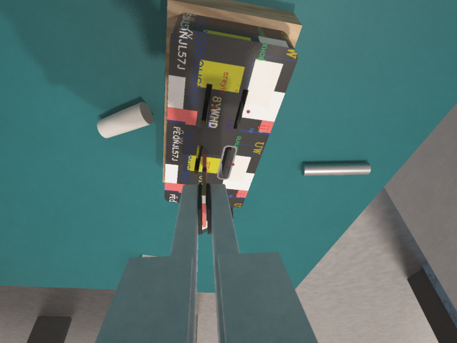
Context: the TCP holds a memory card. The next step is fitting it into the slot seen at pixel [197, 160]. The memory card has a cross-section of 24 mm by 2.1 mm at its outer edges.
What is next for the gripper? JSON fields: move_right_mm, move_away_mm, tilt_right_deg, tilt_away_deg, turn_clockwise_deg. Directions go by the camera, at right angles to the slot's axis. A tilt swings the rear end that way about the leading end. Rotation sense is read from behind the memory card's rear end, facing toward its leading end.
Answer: {"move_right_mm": -4.5, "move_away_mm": 5.8, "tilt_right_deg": -1, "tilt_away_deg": 5, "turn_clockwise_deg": 8}
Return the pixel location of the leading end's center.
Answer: (204, 170)
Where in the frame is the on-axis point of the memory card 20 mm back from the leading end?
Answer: (204, 195)
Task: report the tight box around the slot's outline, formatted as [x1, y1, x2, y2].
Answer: [193, 145, 202, 173]
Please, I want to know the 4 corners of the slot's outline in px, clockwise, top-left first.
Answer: (197, 145), (202, 145), (198, 173), (193, 173)
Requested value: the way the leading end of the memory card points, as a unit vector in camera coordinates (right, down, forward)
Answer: [-0.04, -0.65, 0.76]
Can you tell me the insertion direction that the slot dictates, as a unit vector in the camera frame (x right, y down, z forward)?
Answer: [-0.02, -0.71, 0.70]
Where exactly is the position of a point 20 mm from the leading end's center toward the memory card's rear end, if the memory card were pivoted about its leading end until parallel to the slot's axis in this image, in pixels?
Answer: (203, 197)
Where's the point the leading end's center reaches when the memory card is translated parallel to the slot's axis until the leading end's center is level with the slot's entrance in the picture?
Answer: (205, 153)
